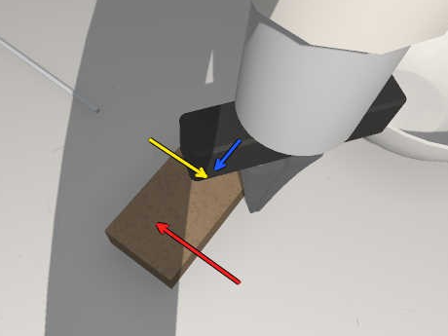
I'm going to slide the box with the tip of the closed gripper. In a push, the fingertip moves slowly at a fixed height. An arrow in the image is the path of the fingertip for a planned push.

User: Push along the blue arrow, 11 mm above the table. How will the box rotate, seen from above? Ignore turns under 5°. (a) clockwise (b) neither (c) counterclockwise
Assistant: b
